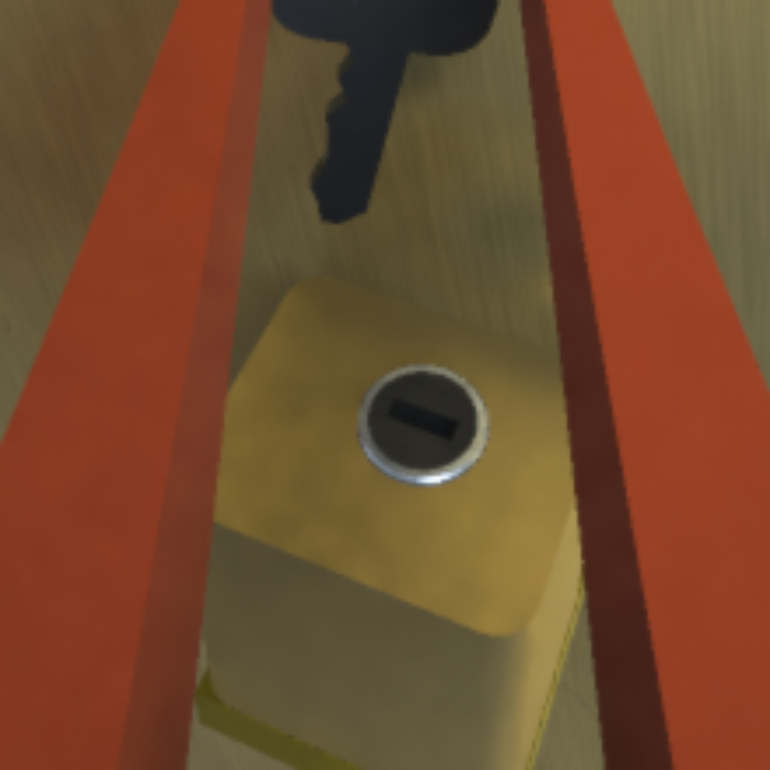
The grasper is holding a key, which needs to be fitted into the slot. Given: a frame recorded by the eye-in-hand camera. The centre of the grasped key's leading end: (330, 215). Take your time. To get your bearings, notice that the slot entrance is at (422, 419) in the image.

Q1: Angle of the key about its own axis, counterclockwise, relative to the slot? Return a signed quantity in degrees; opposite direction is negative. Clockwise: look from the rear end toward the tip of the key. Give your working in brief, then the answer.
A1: Across its tip, its midline runs from (320, 214) to (339, 216)
Matched to the slot, that would run from (321, 211) to (339, 219)
So it's rolled about 23° counterclockwise
=> 23

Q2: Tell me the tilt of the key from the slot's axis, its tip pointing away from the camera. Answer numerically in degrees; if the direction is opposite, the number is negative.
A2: 4

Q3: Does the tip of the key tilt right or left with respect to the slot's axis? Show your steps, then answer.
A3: Tip at (330, 215)
30 mm back along its center line: (370, 48)
If it were straight, that would be at (322, 34)
The difference has a component of 47.5 px right
At about 8.77 px/mm, that's 47.5 / 8.77 = 5.4 mm
Its rear end leans asin(5.4 / 30) = 10° that way, so its tip points left
=> left

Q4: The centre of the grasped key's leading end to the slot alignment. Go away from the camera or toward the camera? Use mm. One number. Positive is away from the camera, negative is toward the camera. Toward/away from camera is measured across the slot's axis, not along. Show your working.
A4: Tip at (330, 215), slot at (422, 419)
Gap along the axis ≈ 26.7 mm
Pushed straight in, it lands at (335, 348)
Its miss has a component of 72.0 px away from the camera
Scale that way ≈ 6.45 px/mm
Offset = 72.0 / 6.45 = 11.2 mm
=> -11.2

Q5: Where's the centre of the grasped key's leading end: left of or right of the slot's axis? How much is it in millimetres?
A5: left, 11.7 mm

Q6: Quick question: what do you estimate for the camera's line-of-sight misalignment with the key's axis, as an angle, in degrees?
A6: 39°

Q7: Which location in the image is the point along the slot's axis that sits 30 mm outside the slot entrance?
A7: (425, 266)
